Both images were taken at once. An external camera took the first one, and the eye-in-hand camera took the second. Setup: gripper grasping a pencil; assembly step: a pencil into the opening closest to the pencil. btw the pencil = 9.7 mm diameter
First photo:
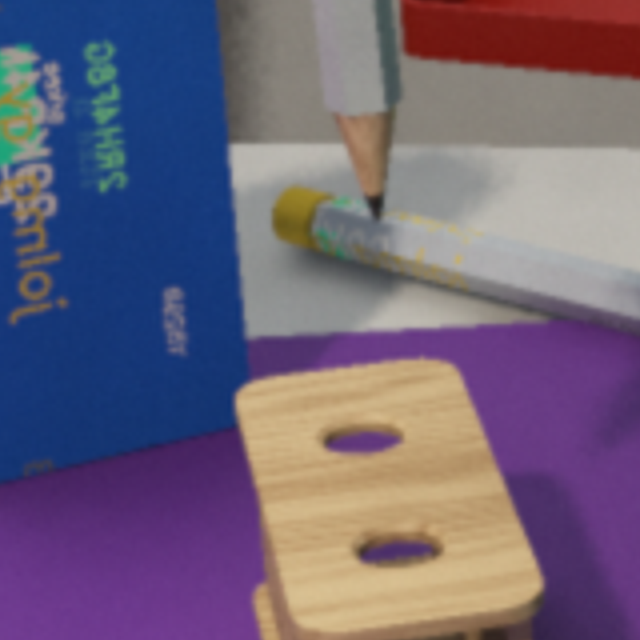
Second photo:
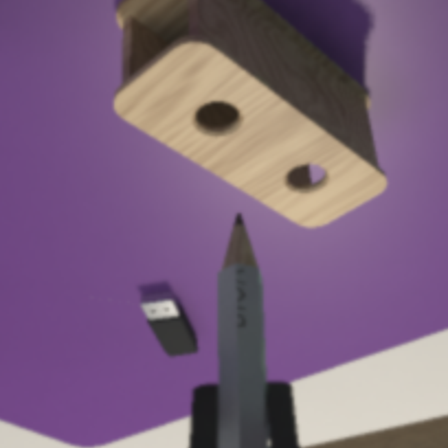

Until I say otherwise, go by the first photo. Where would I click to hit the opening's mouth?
(363, 434)
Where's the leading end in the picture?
(377, 219)
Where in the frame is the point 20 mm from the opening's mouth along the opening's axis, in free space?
(351, 291)
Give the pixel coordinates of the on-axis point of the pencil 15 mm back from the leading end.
(364, 108)
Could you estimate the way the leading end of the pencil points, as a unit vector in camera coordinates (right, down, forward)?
[0.08, 0.95, 0.31]
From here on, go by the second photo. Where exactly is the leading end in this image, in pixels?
(238, 213)
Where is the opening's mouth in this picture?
(217, 119)
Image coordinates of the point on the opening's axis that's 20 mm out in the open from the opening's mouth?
(222, 186)
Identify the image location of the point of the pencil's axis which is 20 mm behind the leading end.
(240, 294)
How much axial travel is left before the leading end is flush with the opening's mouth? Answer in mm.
29.5 mm
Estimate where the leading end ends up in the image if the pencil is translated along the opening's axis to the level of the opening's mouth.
(231, 112)
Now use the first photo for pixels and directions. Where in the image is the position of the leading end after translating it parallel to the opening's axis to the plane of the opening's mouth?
(393, 431)
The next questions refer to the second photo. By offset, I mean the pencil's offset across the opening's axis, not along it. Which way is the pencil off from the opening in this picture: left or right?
right
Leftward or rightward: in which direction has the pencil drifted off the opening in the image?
Rightward
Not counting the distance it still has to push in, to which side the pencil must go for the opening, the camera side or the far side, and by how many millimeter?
To the far side, 2.2 mm.
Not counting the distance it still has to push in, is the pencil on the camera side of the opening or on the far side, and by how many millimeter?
On the camera side, 2.2 mm.
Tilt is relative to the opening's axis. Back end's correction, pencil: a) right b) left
a
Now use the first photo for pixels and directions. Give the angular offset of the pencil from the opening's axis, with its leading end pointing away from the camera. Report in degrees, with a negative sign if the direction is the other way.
-1
